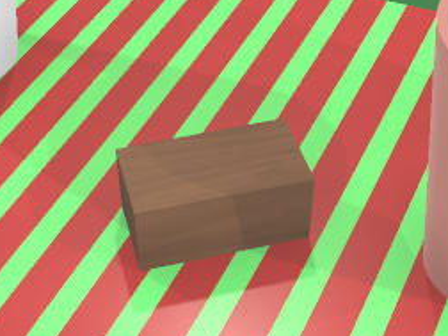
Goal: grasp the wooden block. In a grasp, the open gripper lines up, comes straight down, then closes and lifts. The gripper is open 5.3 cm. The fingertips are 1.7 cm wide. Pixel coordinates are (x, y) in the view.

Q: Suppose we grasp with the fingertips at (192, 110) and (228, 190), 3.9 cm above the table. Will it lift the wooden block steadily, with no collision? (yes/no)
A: no
